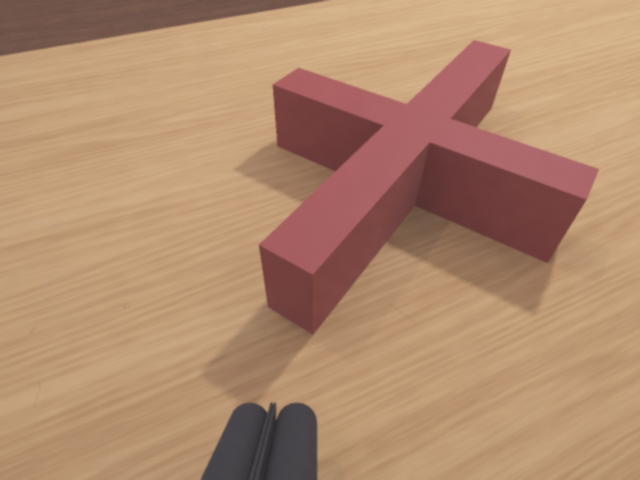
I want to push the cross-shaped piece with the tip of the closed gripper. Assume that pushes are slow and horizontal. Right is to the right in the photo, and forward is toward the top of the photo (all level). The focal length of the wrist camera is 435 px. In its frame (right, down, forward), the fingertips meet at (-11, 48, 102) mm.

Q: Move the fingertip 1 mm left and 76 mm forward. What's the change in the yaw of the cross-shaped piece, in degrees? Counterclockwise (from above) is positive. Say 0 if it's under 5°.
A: -16

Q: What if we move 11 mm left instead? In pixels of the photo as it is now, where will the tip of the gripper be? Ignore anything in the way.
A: (228, 445)

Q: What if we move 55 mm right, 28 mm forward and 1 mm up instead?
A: (477, 336)

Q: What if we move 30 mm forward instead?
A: (281, 331)

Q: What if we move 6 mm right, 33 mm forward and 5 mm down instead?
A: (303, 334)
